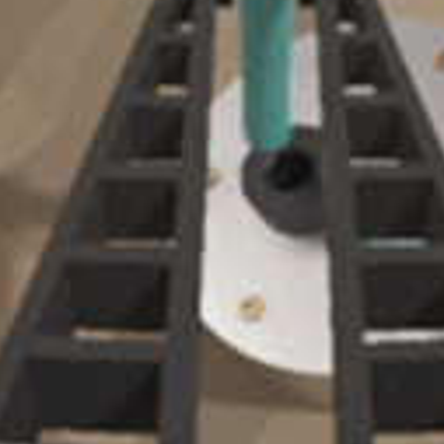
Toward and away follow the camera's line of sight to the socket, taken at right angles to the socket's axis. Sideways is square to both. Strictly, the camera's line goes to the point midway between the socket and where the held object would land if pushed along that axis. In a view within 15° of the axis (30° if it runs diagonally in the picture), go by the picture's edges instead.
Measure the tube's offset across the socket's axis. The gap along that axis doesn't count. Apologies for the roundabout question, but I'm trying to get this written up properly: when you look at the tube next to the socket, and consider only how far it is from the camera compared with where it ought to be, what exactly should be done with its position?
Move it closer to the camera
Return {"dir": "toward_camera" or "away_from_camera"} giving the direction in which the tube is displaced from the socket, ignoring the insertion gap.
{"dir": "away_from_camera"}
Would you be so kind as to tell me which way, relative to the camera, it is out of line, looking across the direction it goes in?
Away from the camera
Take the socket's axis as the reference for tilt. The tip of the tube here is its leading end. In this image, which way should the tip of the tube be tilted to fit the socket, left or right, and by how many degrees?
Right, 17.1 degrees
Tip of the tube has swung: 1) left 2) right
1
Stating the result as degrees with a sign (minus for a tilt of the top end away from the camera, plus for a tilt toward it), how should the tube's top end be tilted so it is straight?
-10.2°
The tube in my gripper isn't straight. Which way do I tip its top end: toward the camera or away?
Away from the camera.
